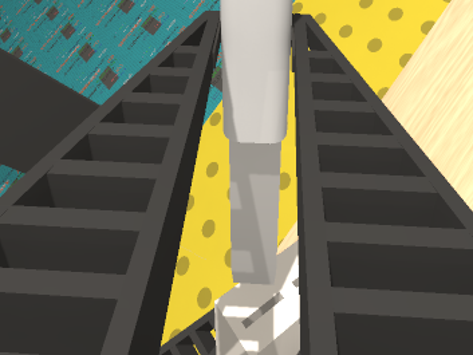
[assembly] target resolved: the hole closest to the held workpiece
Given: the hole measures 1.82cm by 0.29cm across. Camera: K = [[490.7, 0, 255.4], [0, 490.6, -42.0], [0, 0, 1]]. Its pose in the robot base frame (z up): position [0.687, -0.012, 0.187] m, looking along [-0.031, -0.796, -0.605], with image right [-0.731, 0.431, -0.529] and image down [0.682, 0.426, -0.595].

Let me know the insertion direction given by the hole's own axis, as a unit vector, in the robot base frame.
[0.62, 0.06, -0.78]

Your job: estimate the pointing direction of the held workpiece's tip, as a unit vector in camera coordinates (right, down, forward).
[-0.01, 0.91, 0.41]

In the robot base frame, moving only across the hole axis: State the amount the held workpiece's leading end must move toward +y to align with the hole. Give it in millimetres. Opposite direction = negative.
4.3

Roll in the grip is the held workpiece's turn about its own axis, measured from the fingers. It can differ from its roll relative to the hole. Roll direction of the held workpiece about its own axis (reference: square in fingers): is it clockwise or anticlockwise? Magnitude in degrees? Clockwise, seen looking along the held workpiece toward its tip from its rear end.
0°

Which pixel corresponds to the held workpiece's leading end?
(253, 283)

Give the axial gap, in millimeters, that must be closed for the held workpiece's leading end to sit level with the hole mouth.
11.0 mm

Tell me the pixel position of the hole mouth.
(263, 309)

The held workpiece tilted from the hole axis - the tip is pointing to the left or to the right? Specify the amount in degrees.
0°

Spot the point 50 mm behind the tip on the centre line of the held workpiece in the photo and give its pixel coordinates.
(254, 186)

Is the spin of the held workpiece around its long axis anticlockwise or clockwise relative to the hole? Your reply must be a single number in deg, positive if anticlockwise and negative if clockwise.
-40

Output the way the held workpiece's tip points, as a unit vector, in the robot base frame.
[0.62, 0.06, -0.78]

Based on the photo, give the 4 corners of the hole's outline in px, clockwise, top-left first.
(241, 321), (279, 291), (284, 298), (246, 328)

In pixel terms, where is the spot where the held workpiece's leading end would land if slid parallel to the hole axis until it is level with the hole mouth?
(253, 301)

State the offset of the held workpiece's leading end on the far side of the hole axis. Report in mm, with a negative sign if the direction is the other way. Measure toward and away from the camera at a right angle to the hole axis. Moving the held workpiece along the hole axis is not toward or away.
2.9

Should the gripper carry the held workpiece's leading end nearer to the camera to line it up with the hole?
yes

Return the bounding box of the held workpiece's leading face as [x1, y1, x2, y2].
[233, 281, 273, 285]

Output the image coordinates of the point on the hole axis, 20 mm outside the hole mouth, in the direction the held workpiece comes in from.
(264, 275)
